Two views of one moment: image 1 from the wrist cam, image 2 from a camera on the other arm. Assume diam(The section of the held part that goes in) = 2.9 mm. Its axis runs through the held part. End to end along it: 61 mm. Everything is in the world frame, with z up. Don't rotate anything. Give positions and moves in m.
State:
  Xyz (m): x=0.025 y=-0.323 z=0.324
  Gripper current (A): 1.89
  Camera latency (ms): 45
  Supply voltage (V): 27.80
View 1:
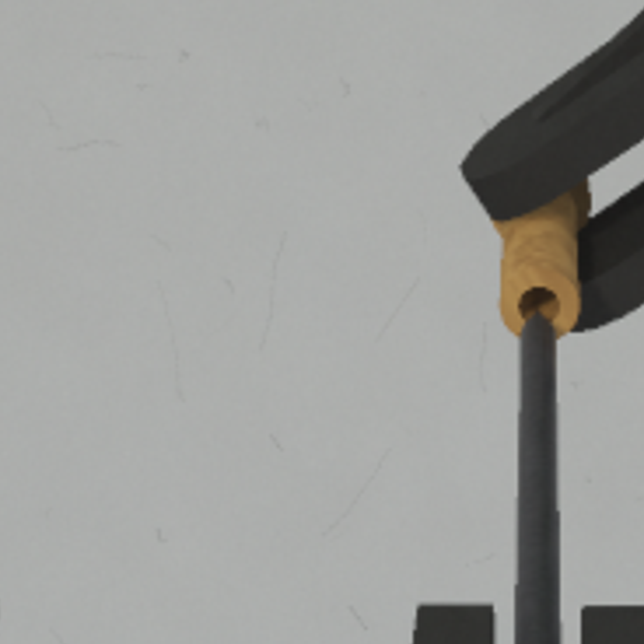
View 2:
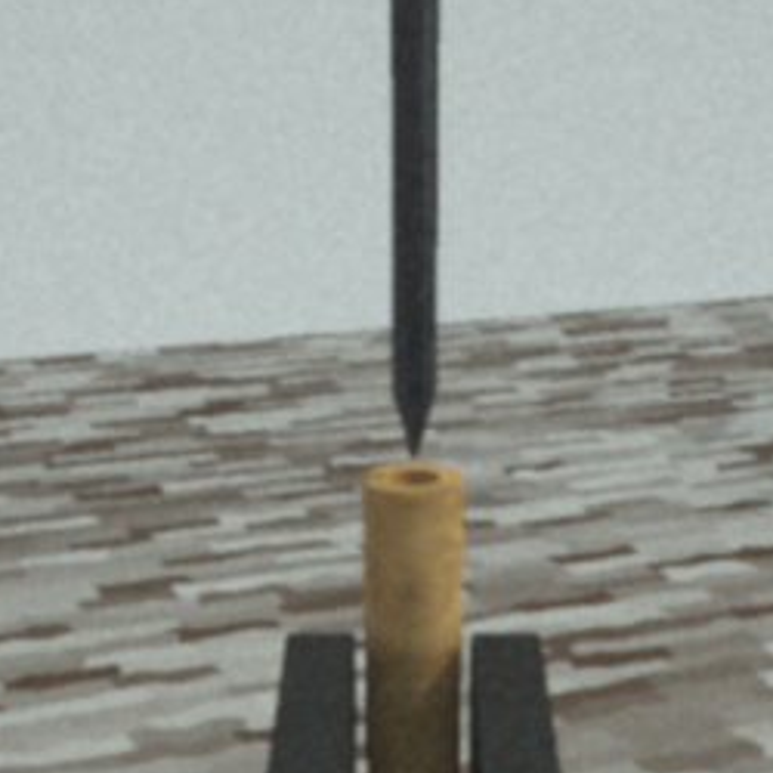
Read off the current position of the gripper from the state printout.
x=0.025 y=-0.323 z=0.324
